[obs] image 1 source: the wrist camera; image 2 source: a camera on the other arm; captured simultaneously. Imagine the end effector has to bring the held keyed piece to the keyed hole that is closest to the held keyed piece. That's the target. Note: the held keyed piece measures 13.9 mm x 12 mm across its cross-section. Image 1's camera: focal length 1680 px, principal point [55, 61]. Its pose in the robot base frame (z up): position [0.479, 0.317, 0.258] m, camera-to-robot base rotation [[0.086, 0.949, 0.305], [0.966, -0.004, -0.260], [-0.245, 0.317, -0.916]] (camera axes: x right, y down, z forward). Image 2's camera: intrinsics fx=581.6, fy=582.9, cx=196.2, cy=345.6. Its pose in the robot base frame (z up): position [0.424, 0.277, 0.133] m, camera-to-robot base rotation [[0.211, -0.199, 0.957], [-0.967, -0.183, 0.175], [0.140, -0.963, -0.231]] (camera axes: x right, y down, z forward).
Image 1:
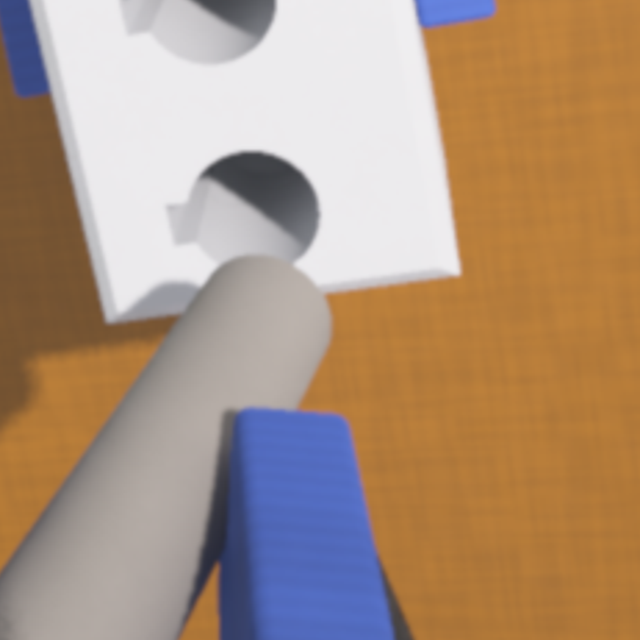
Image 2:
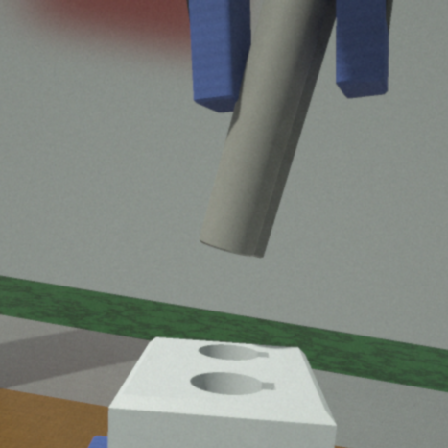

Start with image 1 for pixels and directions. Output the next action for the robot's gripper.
Tilt the held keyed piece's rear end 12° to the right and 3° toward the viewer, pivoting on its tip. Turn it 12° clockwise, as seen from its rear end. Move the held keyed piece 2 mm to the left. Then push it straight in.
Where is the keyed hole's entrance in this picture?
[253, 213]
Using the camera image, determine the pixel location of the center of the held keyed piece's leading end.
[265, 315]
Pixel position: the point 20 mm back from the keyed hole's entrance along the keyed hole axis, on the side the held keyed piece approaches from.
[239, 298]
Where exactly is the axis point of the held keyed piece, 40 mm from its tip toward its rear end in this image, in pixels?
[108, 575]
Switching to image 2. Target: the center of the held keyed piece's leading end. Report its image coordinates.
[226, 248]
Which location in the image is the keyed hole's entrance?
[228, 351]
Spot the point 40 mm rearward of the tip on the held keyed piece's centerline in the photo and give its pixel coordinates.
[283, 44]
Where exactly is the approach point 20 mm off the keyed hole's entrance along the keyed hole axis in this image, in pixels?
[235, 258]
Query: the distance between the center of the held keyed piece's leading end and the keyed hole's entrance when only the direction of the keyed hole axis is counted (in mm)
22 mm
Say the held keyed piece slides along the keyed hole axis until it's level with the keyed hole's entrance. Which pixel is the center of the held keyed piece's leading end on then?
[218, 350]
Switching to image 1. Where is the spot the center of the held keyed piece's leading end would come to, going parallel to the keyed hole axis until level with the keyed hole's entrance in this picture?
[276, 220]
